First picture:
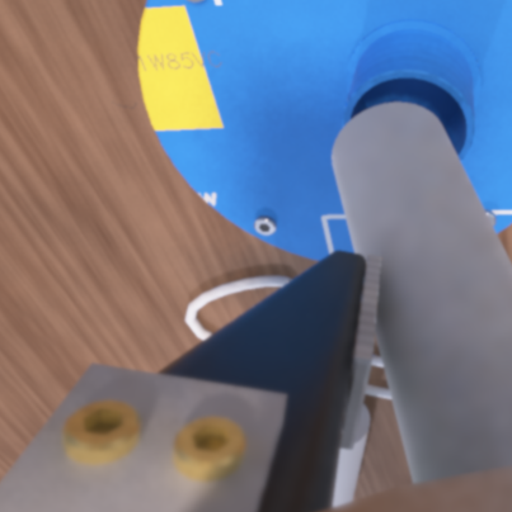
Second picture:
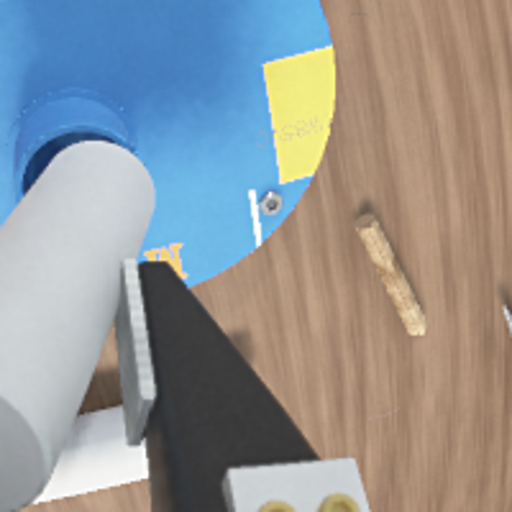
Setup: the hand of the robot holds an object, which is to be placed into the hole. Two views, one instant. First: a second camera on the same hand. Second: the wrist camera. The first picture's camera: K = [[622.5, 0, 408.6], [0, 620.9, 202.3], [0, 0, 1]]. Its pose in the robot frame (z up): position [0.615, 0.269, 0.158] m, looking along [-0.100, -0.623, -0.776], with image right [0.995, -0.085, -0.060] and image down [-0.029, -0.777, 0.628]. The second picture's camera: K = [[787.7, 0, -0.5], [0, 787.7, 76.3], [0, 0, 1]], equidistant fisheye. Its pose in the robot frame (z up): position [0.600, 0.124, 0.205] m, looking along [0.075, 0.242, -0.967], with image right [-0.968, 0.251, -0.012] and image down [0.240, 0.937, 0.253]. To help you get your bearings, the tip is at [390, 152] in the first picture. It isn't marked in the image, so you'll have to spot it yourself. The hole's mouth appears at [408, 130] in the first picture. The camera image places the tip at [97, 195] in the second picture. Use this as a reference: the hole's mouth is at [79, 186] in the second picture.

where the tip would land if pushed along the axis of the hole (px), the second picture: [94, 181]
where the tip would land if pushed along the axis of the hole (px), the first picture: [393, 132]

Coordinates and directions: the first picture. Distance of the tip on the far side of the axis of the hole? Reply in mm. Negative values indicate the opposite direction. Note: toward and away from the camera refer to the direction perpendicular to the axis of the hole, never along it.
0.9

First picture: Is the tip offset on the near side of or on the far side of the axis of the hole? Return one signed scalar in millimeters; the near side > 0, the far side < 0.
-0.9
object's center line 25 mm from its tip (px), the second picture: [70, 244]

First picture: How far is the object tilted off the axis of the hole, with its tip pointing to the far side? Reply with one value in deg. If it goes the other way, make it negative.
-1.1
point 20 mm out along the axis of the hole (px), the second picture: [87, 223]
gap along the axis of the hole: 8.1 mm
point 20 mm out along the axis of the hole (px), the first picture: [402, 184]

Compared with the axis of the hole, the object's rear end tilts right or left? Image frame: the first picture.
right

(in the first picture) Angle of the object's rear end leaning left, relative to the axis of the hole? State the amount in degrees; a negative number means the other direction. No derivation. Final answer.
-17.7
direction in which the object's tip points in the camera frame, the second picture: [0.32, -0.24, 0.92]

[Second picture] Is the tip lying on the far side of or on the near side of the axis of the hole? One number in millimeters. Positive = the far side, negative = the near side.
-0.2

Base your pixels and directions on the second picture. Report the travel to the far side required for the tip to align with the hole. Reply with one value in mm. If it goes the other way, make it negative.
0.2

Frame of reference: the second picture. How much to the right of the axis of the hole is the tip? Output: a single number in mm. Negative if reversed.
3.4

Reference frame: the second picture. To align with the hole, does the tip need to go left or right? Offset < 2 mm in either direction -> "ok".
left
